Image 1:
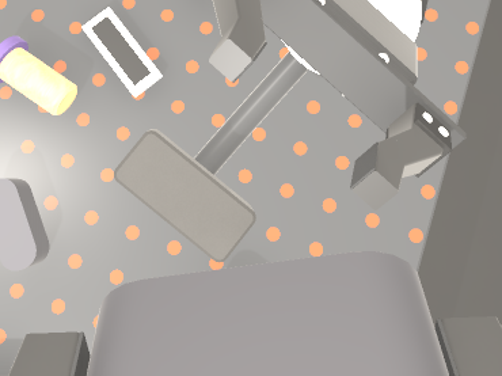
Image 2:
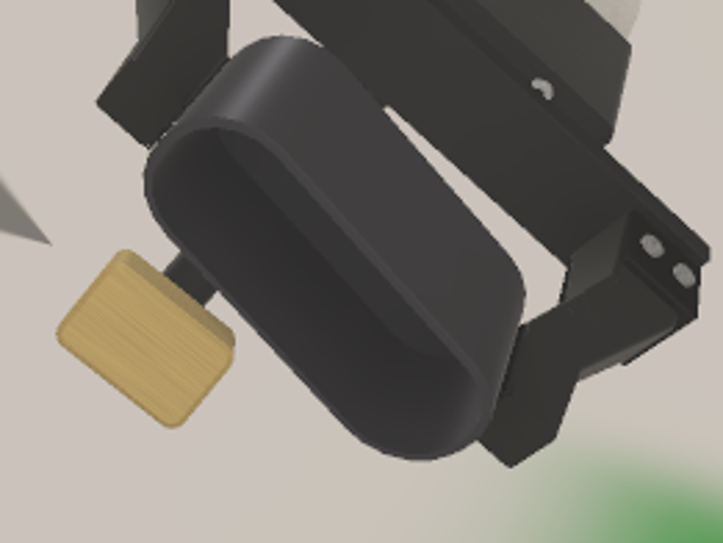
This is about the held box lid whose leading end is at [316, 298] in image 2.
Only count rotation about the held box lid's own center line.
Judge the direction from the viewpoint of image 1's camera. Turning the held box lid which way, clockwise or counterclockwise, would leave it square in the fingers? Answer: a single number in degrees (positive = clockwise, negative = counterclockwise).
7.7
